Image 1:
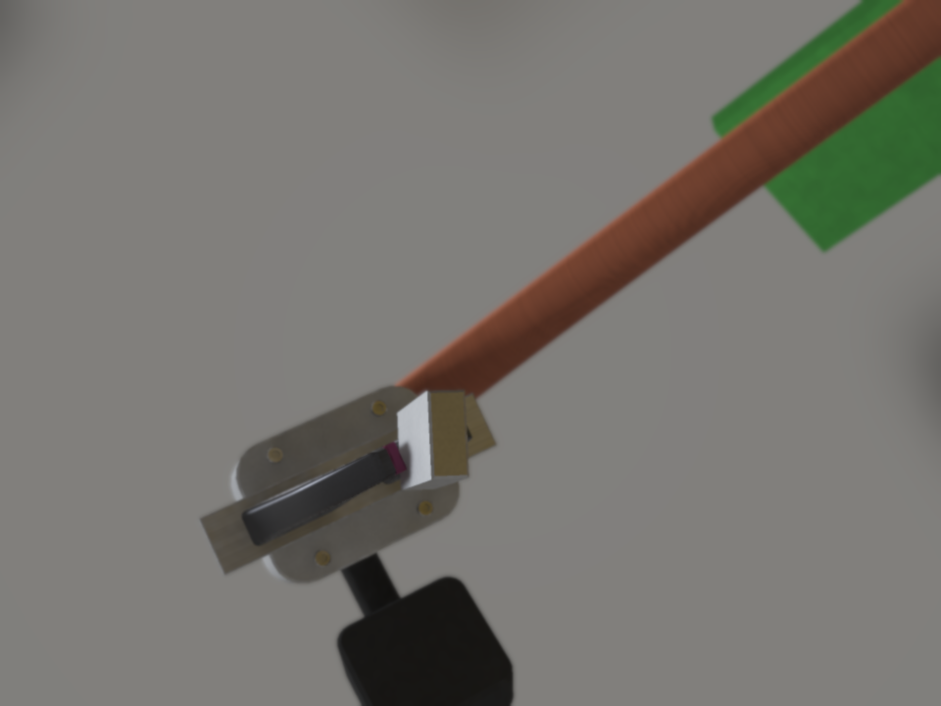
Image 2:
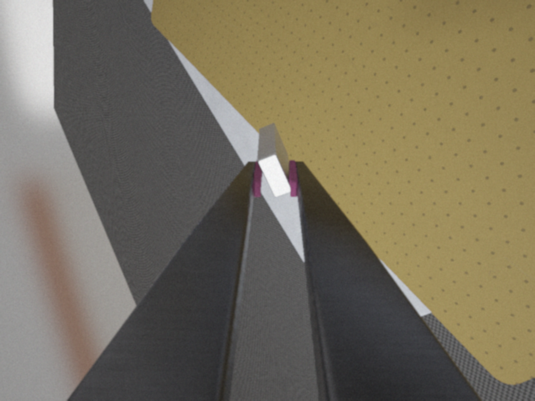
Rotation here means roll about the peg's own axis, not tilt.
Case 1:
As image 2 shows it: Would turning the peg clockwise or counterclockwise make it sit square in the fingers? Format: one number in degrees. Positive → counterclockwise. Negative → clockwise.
-23
